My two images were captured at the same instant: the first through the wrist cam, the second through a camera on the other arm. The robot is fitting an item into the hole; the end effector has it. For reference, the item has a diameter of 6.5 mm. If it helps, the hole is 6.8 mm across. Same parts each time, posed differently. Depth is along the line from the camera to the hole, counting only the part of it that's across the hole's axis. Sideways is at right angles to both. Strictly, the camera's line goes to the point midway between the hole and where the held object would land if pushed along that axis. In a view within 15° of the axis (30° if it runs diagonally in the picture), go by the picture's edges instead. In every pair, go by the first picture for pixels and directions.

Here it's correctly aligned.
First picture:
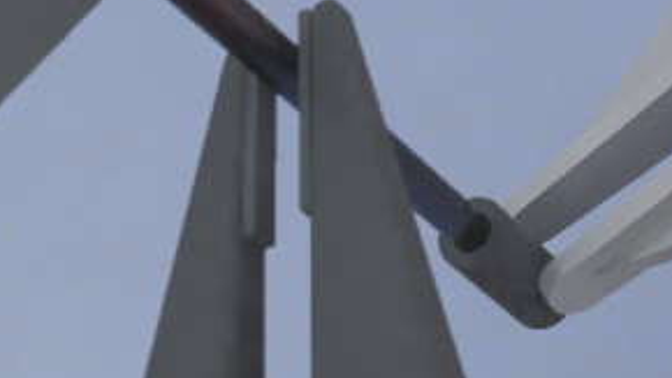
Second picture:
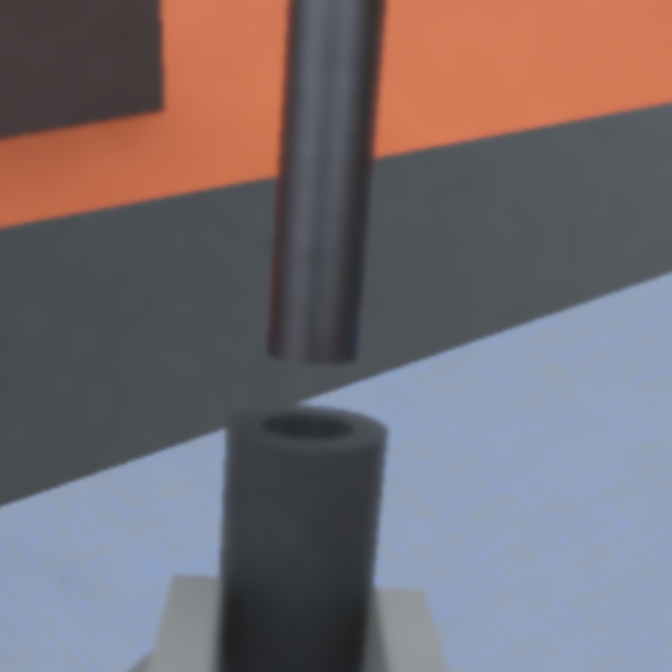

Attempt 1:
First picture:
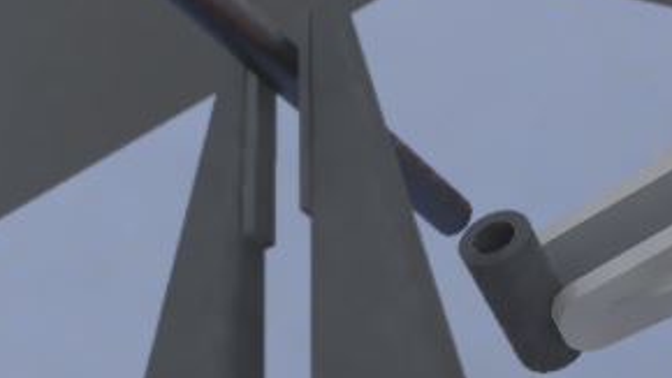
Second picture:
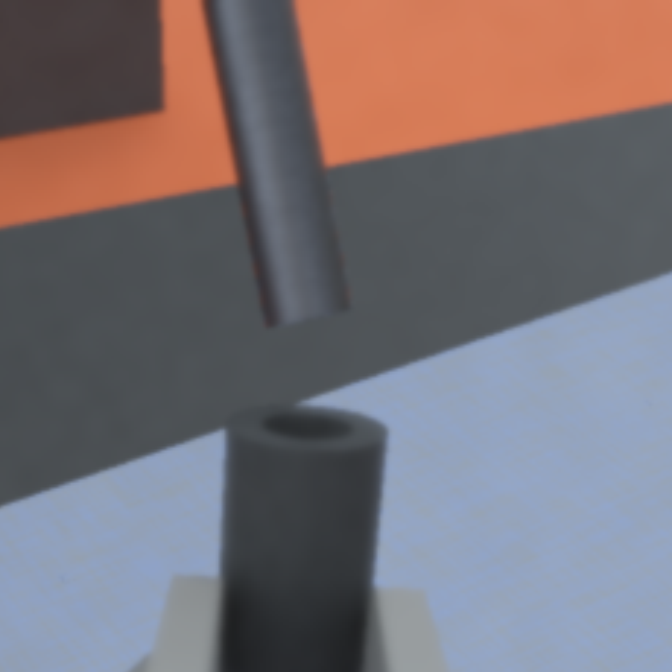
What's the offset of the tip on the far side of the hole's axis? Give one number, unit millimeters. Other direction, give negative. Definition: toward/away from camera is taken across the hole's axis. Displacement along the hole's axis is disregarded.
-0.2
